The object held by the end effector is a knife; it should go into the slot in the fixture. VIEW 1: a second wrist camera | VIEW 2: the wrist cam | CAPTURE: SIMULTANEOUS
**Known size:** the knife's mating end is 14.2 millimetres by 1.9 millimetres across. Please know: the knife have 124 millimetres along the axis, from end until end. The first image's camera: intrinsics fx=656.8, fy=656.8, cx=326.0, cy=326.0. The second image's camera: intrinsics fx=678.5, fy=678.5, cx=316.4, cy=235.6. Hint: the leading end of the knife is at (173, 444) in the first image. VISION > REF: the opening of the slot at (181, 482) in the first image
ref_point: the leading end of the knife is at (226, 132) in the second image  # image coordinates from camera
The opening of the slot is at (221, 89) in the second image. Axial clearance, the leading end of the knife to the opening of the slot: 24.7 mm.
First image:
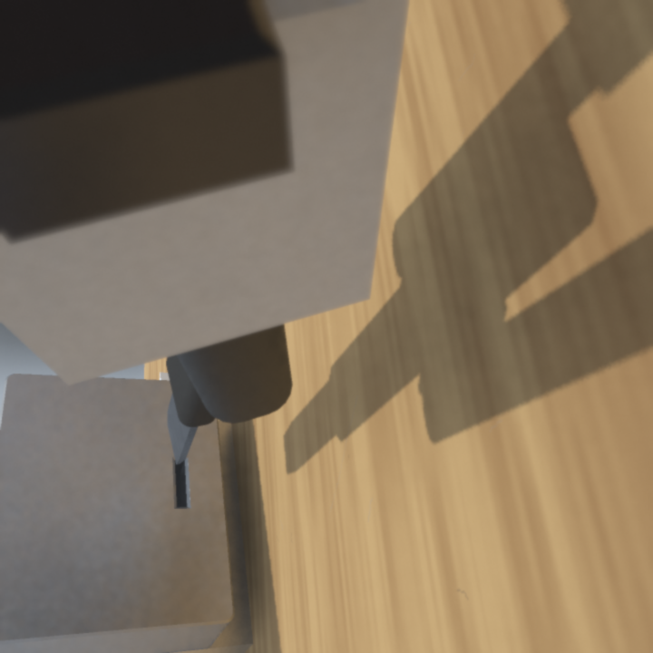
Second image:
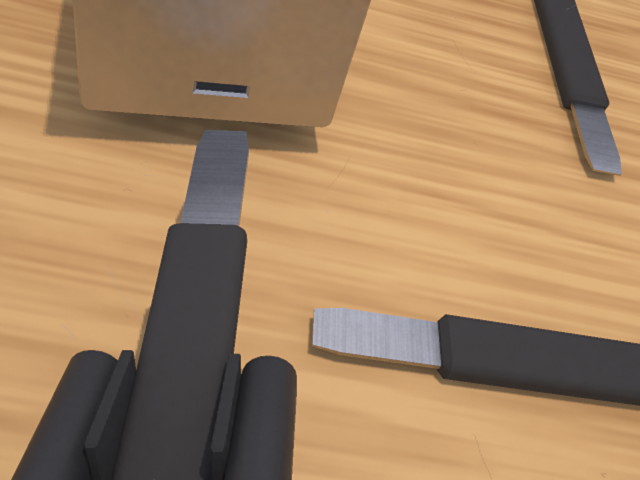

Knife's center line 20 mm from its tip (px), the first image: (181, 418)
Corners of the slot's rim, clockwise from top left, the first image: (175, 459), (185, 459), (187, 505), (177, 506)
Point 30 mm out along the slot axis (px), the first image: (200, 433)
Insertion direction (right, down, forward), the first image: [-0.34, 0.61, 0.72]
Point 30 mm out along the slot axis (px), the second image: (225, 161)
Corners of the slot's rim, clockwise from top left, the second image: (196, 83), (247, 87), (246, 95), (195, 91)
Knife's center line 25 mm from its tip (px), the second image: (215, 195)
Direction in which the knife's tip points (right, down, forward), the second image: [0.02, -0.75, 0.66]
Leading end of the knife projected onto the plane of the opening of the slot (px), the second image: (222, 73)
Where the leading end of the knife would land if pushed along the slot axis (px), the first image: (159, 483)
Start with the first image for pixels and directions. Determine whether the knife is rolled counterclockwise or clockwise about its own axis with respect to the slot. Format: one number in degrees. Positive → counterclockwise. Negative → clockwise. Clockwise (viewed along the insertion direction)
11.2
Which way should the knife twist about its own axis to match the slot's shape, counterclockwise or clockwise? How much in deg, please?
11.2° clockwise
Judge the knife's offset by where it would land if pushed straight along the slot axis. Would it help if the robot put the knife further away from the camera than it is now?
Yes
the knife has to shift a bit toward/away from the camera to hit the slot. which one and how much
away, 2.7 mm
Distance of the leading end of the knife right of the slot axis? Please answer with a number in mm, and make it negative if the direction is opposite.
-6.0
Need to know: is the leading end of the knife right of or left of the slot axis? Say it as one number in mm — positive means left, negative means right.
6.0
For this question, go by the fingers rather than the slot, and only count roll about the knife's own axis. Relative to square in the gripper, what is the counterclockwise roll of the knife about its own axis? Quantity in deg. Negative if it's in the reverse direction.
0.0
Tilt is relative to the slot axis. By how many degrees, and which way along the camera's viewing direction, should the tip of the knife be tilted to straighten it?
10.0° toward the camera
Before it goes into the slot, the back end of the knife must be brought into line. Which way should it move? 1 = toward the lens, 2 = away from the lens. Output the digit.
2
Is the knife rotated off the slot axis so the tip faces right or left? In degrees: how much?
0.3° right
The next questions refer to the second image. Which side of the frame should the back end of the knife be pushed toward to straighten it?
Right
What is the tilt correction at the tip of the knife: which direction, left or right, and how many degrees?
Left, 8.5°
